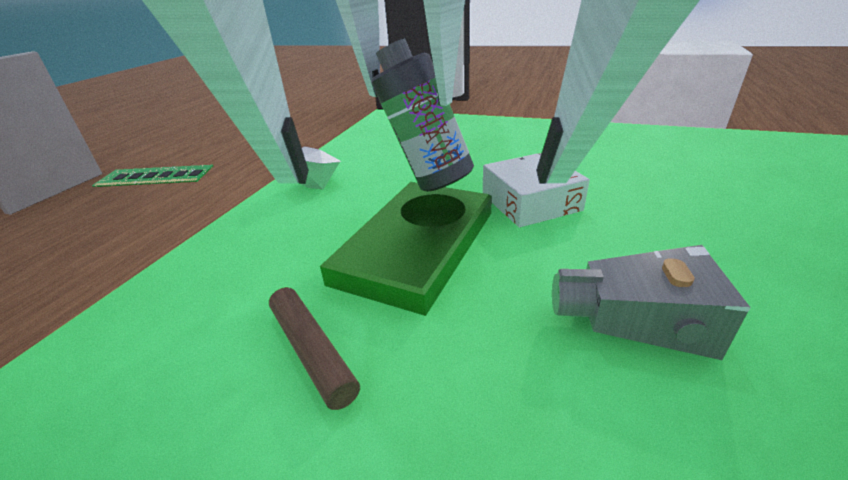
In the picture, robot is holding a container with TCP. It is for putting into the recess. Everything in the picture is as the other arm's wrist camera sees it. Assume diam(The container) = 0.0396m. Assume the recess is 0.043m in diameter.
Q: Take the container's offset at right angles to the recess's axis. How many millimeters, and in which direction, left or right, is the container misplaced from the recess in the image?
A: 10.7 mm, right
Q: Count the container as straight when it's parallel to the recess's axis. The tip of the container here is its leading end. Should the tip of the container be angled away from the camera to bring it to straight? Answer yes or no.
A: yes
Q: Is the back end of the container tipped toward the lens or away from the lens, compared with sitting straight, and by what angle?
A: Away from the lens, 13.4°
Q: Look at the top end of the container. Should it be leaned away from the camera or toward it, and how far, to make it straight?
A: Toward the camera, 13.4 degrees
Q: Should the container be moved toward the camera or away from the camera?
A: toward the camera
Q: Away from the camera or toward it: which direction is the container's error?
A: Away from the camera.
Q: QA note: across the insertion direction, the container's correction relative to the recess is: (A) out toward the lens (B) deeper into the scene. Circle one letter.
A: A
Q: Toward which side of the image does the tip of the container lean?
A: Right
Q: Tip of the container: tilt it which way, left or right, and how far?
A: 21.5° to the left
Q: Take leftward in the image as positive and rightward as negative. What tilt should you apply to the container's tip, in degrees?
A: 21.5°
